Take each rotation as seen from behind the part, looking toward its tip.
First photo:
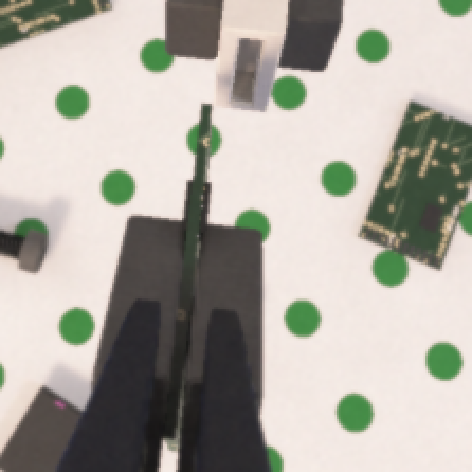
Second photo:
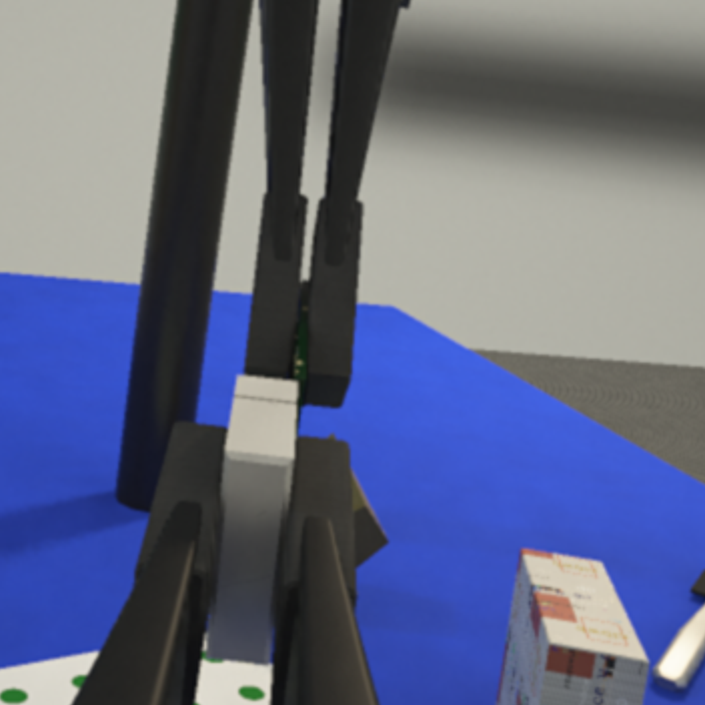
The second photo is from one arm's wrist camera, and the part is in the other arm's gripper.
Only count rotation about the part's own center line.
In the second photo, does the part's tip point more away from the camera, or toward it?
Toward
